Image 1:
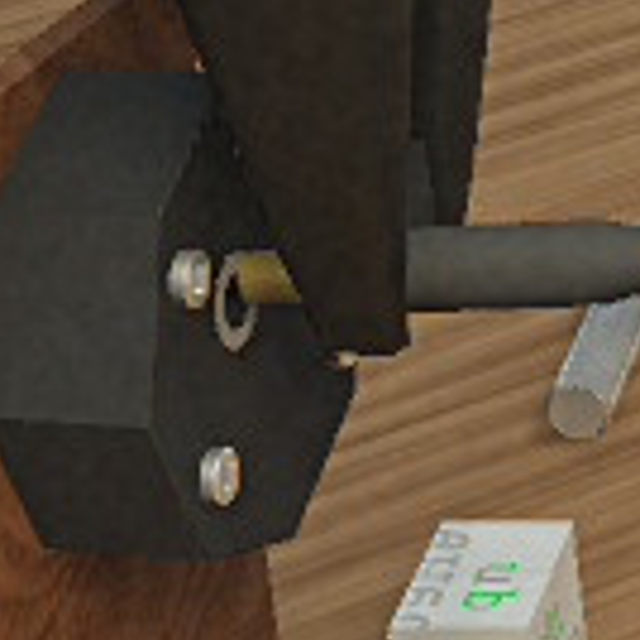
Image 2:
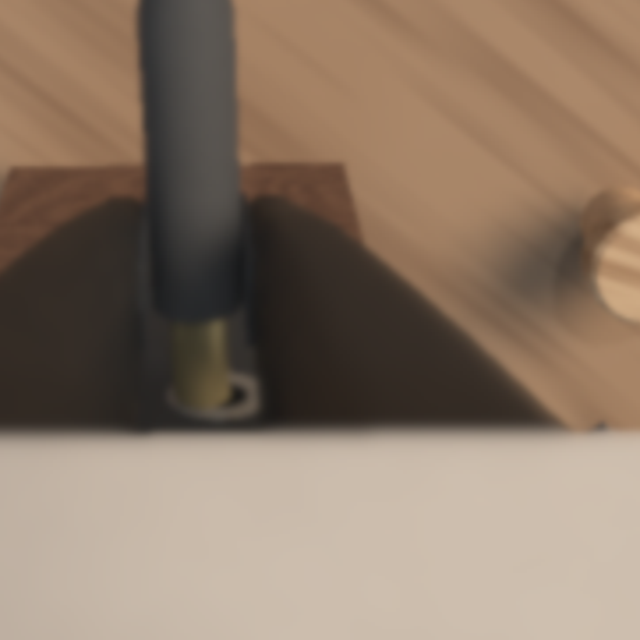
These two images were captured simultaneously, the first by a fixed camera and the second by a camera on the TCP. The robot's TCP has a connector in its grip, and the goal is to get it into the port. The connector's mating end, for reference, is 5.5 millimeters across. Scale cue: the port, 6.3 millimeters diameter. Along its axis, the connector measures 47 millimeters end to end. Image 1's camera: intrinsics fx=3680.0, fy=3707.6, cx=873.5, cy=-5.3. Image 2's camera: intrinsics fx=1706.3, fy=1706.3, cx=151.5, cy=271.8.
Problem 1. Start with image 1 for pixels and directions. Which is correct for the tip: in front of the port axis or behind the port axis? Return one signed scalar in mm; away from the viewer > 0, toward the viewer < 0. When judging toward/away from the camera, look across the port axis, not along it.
0.6
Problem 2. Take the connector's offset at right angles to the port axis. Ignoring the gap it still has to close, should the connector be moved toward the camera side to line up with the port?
Yes
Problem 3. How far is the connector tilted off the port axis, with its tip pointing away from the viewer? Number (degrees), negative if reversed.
0.6
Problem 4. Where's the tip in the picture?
[243, 278]
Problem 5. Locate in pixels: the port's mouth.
[236, 300]
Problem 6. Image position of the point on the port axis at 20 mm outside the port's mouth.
[413, 310]
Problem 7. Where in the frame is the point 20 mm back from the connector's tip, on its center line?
[420, 270]
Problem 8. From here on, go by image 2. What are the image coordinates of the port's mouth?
[218, 395]
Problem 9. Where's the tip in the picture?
[202, 400]
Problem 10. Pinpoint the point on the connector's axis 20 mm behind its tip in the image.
[194, 216]
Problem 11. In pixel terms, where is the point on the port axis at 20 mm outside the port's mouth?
[216, 206]
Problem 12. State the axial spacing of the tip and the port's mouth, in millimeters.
0.3
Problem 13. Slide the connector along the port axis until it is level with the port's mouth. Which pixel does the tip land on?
[202, 403]
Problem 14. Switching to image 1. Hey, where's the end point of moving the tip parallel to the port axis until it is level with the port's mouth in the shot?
[240, 278]
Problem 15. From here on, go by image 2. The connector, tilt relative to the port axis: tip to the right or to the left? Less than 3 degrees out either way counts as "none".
none
